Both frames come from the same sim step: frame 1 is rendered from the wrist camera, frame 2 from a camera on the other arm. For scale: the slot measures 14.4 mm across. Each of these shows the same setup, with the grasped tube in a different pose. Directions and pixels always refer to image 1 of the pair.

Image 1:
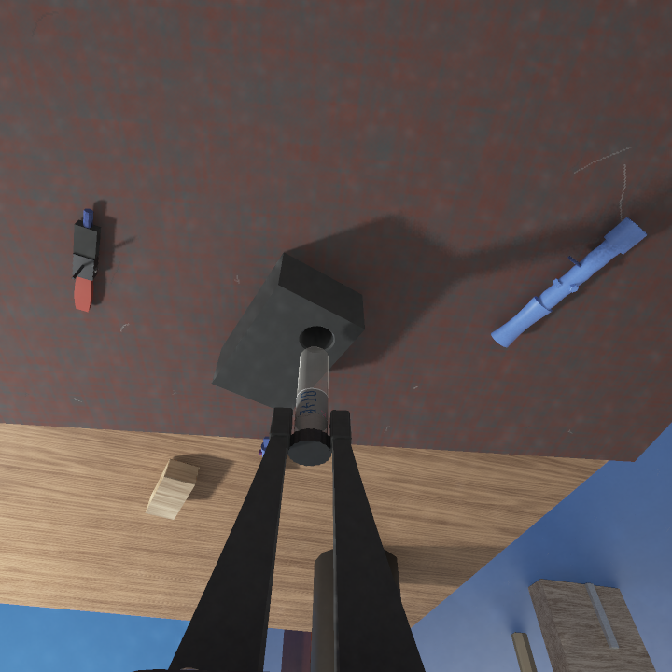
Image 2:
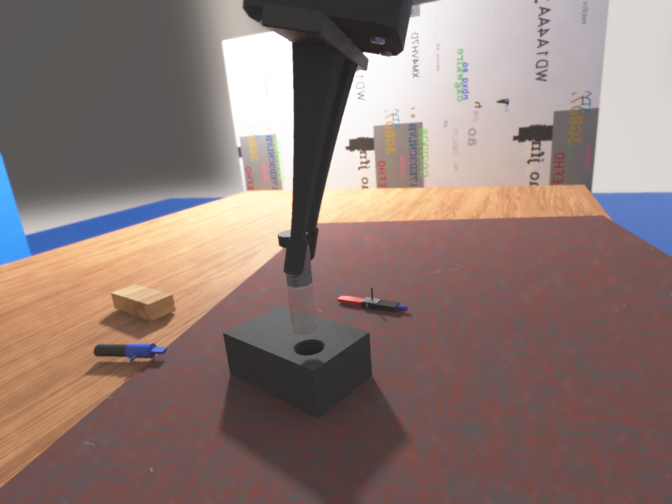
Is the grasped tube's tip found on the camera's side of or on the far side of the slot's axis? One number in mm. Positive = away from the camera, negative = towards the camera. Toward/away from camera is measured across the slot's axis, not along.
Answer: 1.4
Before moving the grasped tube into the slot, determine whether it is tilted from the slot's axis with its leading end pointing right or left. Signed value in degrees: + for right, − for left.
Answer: 0
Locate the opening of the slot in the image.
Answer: (317, 339)
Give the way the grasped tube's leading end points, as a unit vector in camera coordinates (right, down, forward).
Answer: [0.01, -0.66, 0.75]

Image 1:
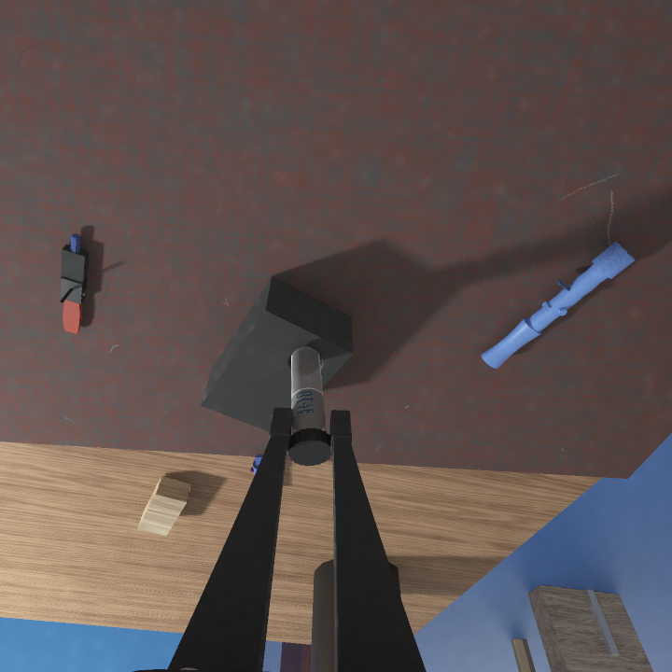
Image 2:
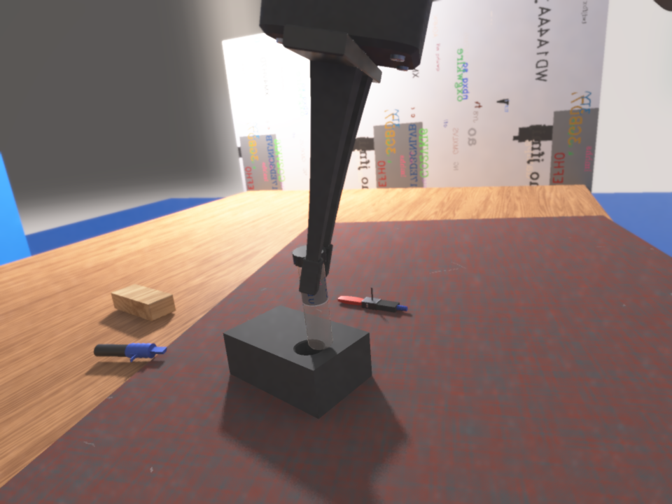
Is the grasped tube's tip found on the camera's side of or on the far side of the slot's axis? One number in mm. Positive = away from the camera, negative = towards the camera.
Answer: -6.0
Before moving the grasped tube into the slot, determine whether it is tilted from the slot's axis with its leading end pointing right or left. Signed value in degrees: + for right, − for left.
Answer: -5
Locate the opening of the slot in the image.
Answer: (305, 363)
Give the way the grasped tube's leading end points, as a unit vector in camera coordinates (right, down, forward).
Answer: [-0.08, -0.65, 0.75]

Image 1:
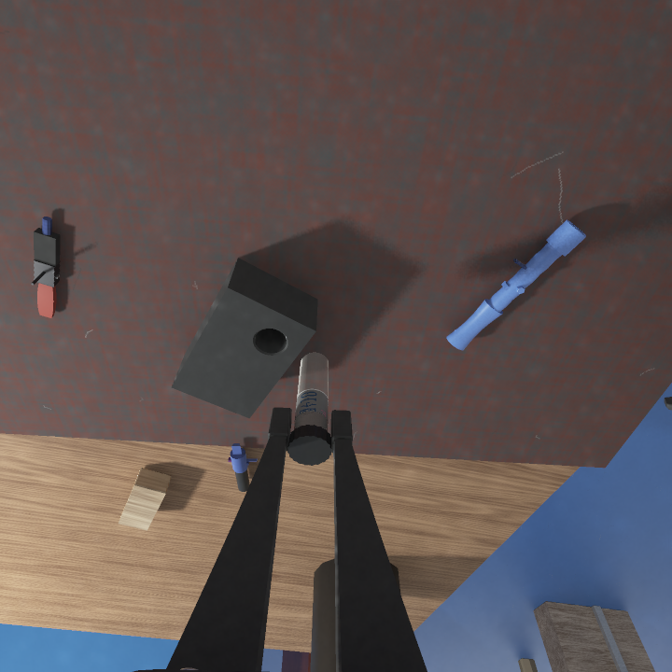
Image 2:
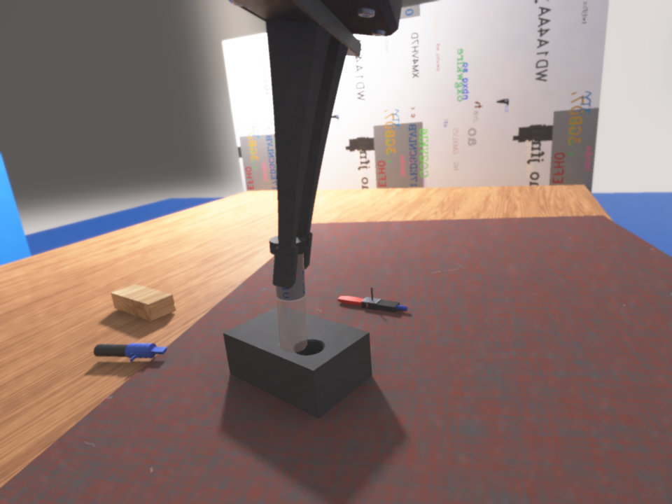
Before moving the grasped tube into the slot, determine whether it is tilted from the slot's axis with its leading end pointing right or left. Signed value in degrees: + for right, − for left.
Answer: 1
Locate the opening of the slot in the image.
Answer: (270, 342)
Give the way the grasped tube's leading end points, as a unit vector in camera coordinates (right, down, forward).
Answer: [0.01, -0.58, 0.82]

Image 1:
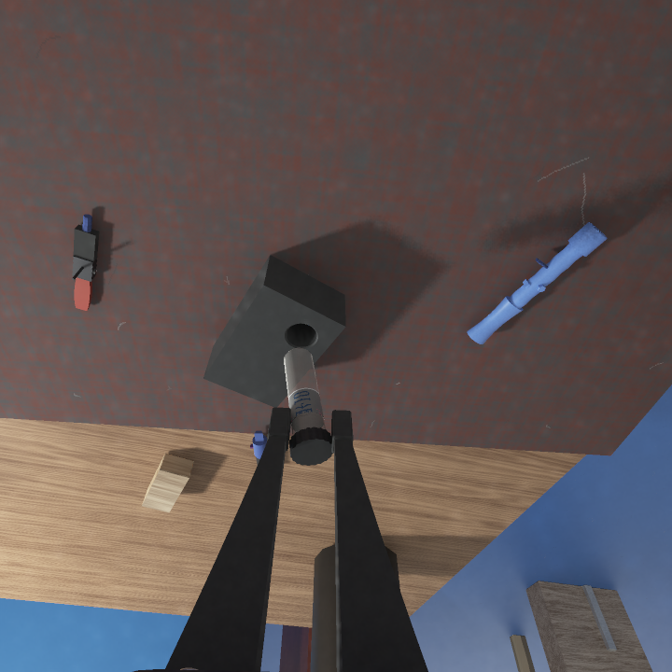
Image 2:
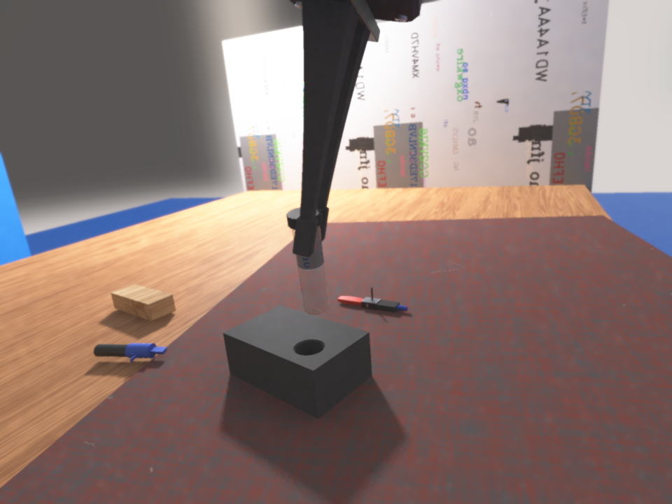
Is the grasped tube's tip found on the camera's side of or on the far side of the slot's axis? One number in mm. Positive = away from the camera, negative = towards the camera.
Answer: -5.7
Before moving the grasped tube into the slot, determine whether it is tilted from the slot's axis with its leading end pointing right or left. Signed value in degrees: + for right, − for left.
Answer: -9
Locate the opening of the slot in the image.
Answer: (301, 336)
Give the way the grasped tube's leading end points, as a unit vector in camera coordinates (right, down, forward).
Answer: [-0.16, -0.64, 0.75]
